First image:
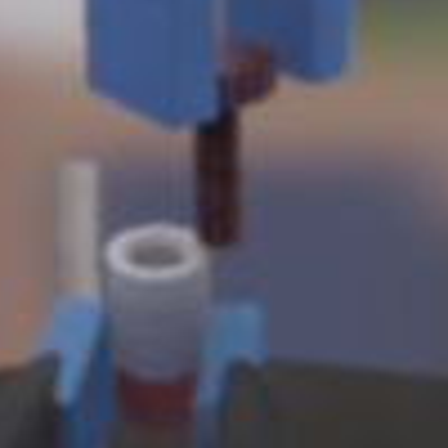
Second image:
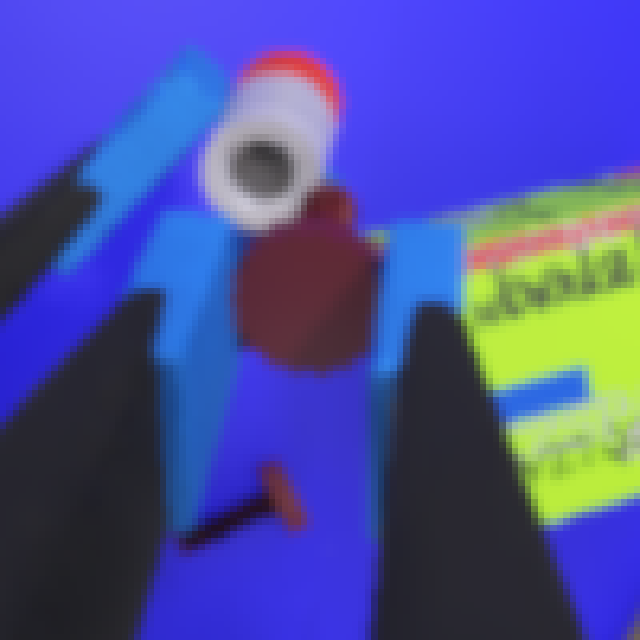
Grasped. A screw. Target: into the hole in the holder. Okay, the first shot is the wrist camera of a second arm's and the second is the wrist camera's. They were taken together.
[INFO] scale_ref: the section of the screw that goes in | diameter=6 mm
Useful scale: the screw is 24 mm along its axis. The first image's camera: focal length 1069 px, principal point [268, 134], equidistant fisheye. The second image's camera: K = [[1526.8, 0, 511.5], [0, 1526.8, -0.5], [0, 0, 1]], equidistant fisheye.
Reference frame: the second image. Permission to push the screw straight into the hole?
No. Tilt the screw's tail end 2° away from the camera, pivoting on its leading end. Shift the screw 7.8 mm left and 1.2 mm towards the camera. Then slide it straight in.
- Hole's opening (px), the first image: [157, 251]
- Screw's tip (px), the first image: [218, 239]
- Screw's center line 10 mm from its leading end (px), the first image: [217, 166]
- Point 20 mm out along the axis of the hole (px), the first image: [153, 101]
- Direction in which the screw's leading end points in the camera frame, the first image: [0.00, 0.93, 0.37]
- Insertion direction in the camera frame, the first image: [-0.02, 0.91, 0.40]
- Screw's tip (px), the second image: [330, 208]
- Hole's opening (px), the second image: [261, 175]
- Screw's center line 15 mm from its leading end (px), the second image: [317, 265]
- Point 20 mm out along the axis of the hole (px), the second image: [232, 257]
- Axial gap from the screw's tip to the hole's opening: 0.4 mm
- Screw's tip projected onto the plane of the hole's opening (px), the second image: [330, 206]
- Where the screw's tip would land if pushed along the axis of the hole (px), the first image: [218, 242]
